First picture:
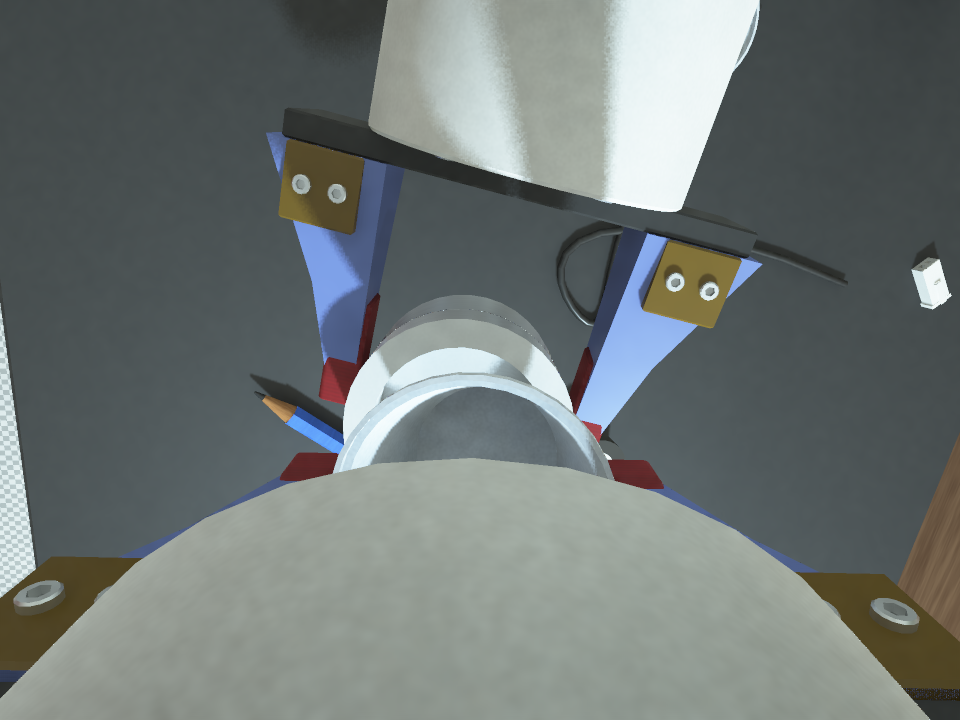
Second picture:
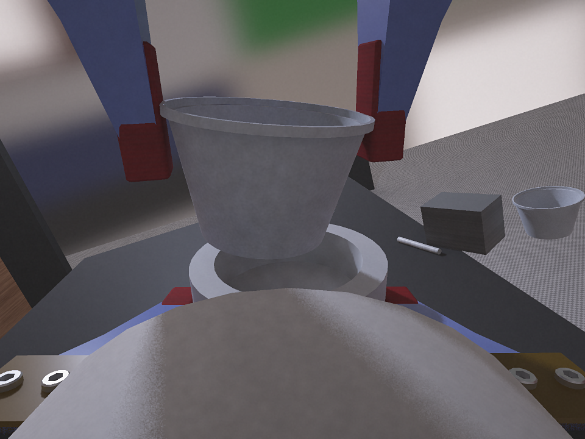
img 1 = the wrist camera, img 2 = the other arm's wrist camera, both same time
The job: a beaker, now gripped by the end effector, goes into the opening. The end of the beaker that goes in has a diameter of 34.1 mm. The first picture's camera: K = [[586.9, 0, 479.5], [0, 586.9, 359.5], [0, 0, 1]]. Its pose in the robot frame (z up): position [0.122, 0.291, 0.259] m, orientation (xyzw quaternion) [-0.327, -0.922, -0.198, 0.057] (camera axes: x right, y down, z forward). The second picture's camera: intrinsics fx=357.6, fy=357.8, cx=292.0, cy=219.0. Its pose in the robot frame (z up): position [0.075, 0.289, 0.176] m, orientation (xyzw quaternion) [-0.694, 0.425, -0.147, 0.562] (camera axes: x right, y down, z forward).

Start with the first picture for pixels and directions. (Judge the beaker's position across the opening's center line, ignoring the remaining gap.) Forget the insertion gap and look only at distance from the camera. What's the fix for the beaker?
Move it toward the camera.
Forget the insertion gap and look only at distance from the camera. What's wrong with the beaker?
Too far from the camera.
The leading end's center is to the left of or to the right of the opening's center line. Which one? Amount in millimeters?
6.6 mm right
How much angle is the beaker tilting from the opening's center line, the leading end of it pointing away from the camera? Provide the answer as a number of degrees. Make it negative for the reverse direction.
3.0
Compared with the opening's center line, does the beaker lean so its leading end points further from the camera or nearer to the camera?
further
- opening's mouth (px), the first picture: [458, 433]
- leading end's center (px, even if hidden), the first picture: [486, 452]
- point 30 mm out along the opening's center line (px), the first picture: [453, 489]
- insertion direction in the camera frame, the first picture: [0.00, -0.25, 0.97]
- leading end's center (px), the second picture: [263, 229]
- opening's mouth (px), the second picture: [288, 256]
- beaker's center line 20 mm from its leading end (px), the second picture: [267, 159]
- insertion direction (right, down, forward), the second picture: [0.03, 0.93, 0.37]
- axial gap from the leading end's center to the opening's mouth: 9.0 mm
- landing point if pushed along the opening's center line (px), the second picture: [265, 257]
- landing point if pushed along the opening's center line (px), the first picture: [485, 438]
